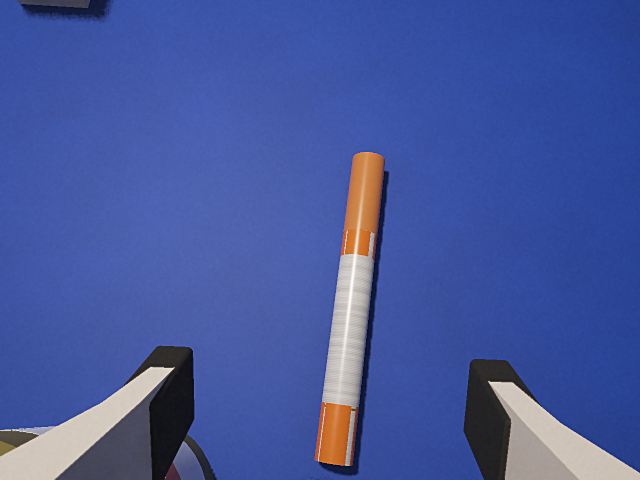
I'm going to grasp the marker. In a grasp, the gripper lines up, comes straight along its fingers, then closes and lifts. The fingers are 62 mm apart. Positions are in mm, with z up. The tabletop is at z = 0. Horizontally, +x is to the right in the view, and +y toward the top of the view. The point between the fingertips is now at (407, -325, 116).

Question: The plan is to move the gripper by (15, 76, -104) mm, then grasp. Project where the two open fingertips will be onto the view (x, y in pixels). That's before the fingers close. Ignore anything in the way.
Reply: (295, 225) and (427, 230)

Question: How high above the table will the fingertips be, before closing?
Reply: 12 mm

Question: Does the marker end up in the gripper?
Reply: Yes.

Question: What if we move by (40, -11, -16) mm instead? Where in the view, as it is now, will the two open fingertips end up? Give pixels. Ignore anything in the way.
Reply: (363, 431) and (613, 443)

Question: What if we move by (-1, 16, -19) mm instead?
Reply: (213, 327) and (440, 336)

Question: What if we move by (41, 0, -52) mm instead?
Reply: (360, 391) and (552, 399)

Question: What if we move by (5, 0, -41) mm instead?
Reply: (243, 390) and (446, 399)

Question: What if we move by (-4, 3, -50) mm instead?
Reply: (220, 382) and (411, 390)

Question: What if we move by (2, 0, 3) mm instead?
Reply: (199, 383) and (478, 396)

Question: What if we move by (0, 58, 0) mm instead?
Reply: (211, 158) and (446, 166)
